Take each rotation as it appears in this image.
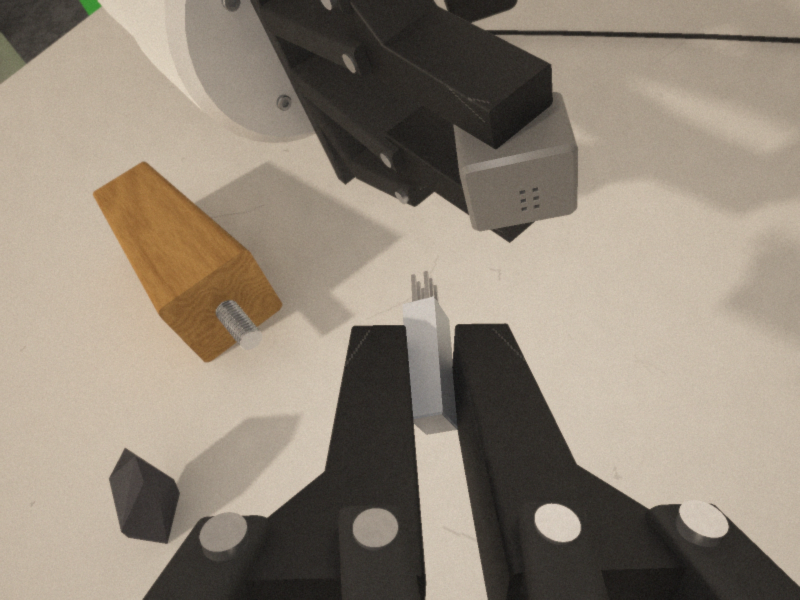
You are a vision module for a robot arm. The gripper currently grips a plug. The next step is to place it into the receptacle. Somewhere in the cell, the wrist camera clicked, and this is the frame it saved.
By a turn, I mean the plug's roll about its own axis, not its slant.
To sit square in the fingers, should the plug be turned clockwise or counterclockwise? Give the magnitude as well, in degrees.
Clockwise, 24°
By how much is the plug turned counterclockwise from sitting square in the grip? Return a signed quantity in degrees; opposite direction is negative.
24
